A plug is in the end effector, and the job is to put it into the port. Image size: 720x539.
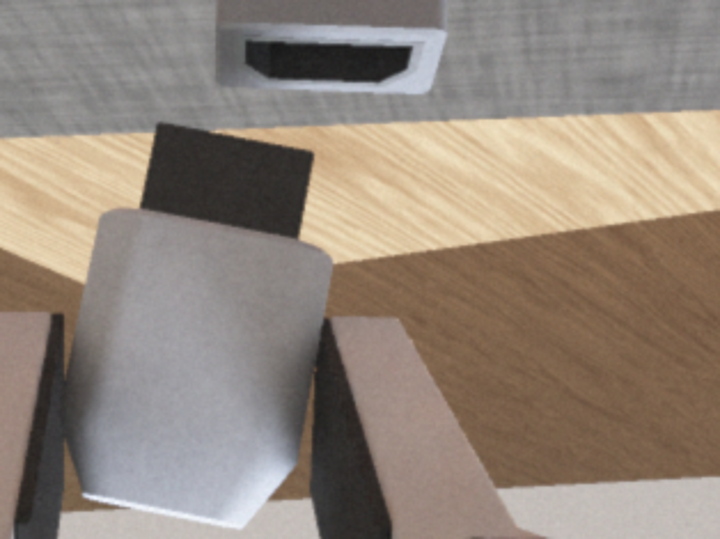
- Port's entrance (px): (326, 62)
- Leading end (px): (234, 147)
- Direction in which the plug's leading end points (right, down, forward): [0.20, -0.96, 0.22]
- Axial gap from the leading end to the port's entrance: 8.4 mm
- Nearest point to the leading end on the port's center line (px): (324, 150)
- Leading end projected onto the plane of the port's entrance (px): (238, 59)
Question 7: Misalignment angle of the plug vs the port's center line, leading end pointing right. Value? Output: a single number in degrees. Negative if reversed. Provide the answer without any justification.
9
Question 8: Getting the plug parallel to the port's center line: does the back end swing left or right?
Right
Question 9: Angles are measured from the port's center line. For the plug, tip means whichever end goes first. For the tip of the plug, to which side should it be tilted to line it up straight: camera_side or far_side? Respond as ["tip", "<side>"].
["tip", "far_side"]
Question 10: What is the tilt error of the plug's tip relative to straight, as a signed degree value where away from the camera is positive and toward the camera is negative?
-5°
